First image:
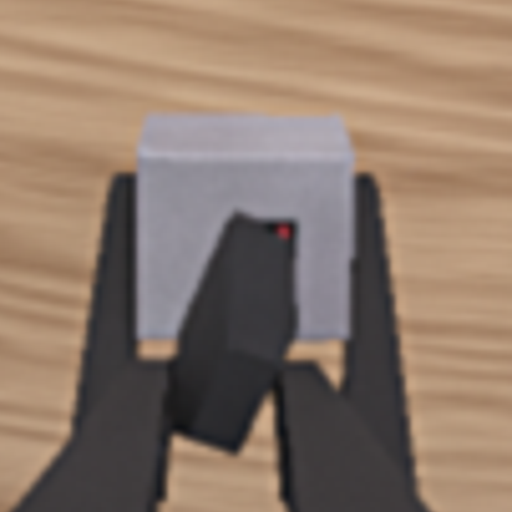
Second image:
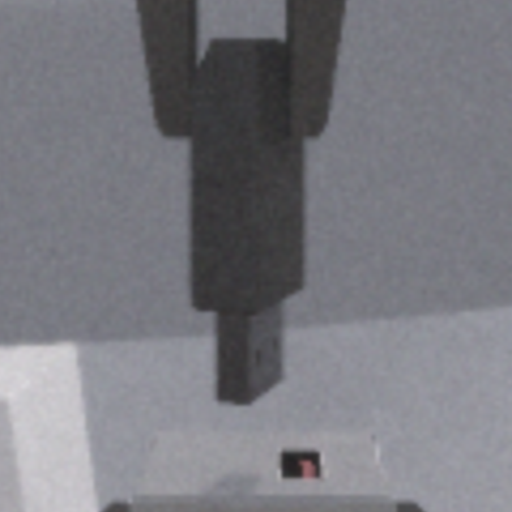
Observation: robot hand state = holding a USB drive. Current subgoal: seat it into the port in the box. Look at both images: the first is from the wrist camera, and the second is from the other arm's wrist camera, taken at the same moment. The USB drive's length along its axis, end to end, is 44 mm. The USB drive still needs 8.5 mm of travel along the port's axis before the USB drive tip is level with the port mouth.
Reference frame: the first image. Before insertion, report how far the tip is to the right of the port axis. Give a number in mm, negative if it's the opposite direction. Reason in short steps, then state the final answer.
Tip at [233, 253], port at [276, 261]
Gap along the axis ≈ 8.5 mm
Pushed straight in, it lands at [232, 234]
Its miss has a component of 42.1 px to the left
Scale that way ≈ 7.2 px/mm
Offset = 42.1 / 7.2 = 5.8 mm
Final answer: -5.8
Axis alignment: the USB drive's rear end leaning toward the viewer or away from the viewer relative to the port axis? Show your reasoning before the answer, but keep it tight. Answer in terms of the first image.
Tip at [233, 253]
30 mm back along its center line: [233, 347]
If it were straight, that would be at [233, 335]
The difference has a component of 11.7 px away from the viewer
At about 8.08 px/mm, that's 11.7 / 8.08 = 1.4 mm
Its rear end leans asin(1.4 / 30) = 3° that way, so its tip points toward the viewer
Final answer: away
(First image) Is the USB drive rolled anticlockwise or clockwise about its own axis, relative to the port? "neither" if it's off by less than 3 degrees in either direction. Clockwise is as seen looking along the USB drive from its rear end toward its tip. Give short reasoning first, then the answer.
Across its tip, its midline runs from [217, 247] to [248, 259]
Matched to the port, that would run from [216, 253] to [250, 253]
So it's rolled about 21° clockwise
Final answer: clockwise
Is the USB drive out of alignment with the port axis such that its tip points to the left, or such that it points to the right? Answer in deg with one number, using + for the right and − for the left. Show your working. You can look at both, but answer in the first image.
Tip at [233, 253]
30 mm back along its center line: [233, 347]
If it were straight, that would be at [233, 335]
The difference has a component of 1.2 px to the left
At about 8.94 px/mm, that's 1.2 / 8.94 = 0.1 mm
Its rear end leans asin(0.1 / 30) = 0° that way
Final answer: 0
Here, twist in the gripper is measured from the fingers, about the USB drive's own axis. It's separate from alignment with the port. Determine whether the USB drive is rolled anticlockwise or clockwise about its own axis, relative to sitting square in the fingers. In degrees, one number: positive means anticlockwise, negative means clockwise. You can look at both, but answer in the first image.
-21
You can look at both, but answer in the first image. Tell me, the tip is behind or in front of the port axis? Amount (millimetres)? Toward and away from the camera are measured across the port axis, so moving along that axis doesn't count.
4.4 mm in front
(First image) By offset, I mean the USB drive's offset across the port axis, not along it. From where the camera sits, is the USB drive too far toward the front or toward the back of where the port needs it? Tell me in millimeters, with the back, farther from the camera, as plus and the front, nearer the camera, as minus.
-4.4 mm
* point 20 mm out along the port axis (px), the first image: [282, 311]
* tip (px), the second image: [250, 391]
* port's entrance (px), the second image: [300, 465]
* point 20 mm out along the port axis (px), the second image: [301, 307]
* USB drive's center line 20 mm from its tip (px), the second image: [250, 235]
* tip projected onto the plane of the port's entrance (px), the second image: [251, 456]
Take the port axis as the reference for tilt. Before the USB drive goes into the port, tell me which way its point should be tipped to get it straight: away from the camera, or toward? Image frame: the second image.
Toward
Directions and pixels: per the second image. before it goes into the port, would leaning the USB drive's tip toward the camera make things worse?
no
